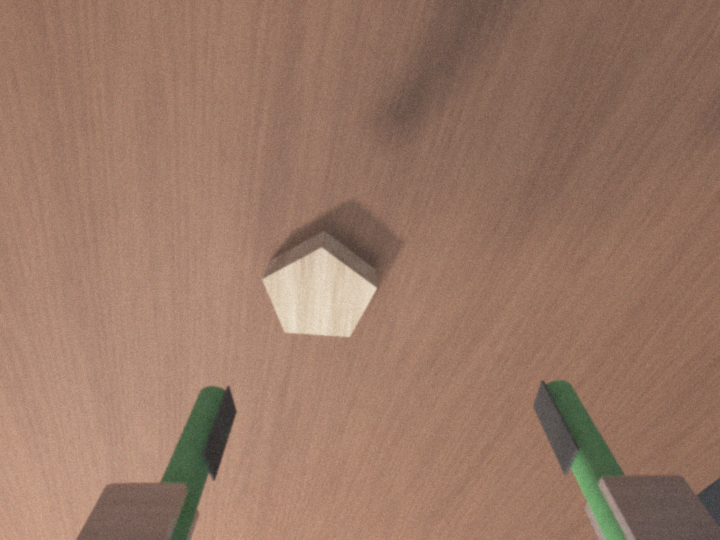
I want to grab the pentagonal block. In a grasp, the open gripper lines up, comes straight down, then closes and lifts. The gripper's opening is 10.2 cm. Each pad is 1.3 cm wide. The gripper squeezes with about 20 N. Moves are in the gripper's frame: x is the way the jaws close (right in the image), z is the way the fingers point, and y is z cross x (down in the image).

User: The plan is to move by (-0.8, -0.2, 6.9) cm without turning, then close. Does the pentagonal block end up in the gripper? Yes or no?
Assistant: Yes
